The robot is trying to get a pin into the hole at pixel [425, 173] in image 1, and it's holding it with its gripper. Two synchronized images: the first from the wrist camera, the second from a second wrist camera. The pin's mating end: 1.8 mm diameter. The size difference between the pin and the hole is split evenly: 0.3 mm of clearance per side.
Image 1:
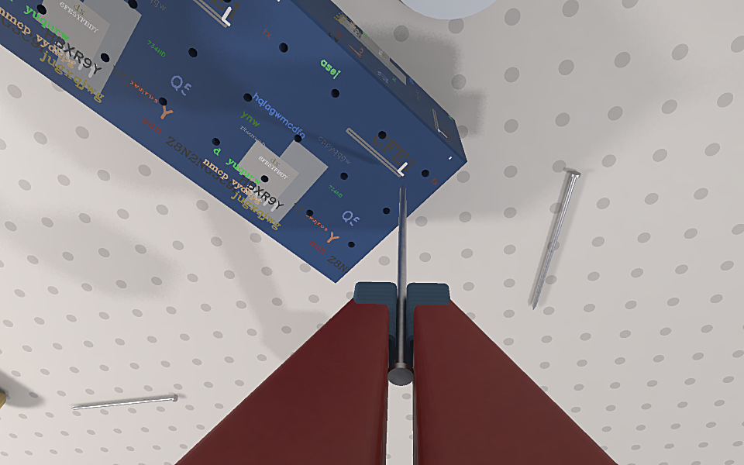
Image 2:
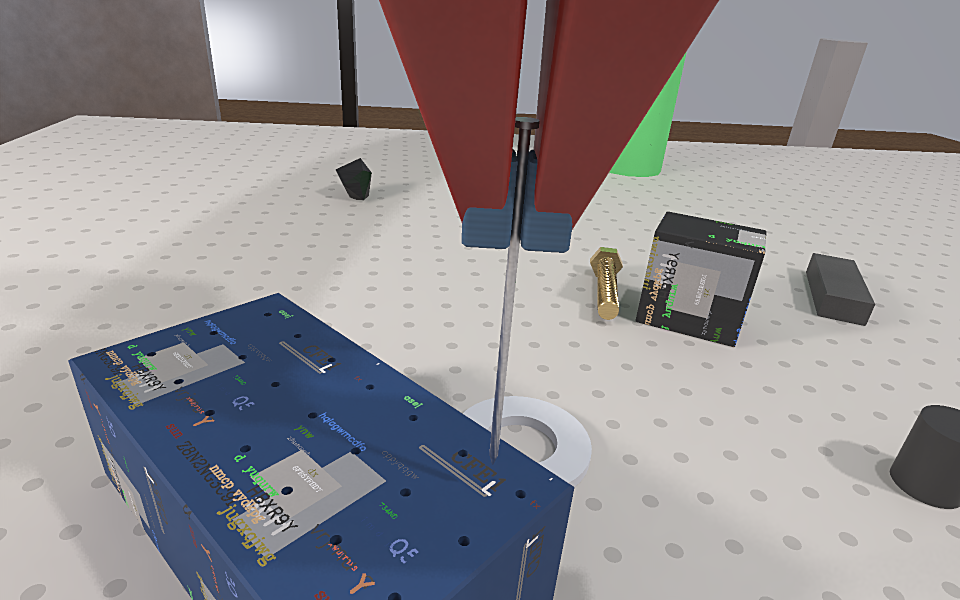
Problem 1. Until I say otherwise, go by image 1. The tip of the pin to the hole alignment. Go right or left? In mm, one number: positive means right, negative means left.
6.5

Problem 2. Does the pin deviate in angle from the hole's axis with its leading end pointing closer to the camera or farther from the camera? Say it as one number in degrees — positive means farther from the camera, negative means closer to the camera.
0
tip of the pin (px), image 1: [403, 185]
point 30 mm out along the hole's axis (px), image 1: [430, 224]
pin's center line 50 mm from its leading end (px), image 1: [401, 300]
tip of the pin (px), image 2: [492, 464]
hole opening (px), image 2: [520, 494]
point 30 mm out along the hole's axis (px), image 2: [536, 377]
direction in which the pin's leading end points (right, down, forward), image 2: [-0.07, 0.88, 0.48]
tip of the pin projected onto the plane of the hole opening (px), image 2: [489, 493]
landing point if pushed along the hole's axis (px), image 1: [403, 173]

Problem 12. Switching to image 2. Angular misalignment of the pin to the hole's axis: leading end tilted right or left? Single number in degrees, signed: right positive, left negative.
0
